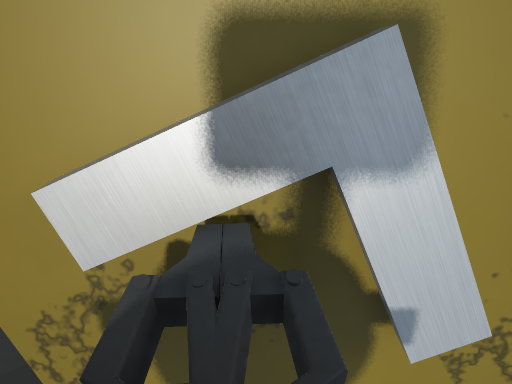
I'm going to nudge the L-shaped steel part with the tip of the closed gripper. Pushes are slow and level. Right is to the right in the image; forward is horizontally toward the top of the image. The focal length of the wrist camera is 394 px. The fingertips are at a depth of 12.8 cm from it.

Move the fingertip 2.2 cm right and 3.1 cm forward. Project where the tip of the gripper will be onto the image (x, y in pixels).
[296, 144]

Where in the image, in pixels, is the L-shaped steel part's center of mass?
[305, 194]

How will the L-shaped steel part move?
It slides, and turns clockwise by about 20° (seen from above).

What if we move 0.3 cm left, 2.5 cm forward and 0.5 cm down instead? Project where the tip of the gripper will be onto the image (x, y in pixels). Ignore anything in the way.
[214, 159]

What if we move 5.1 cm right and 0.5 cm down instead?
[376, 232]
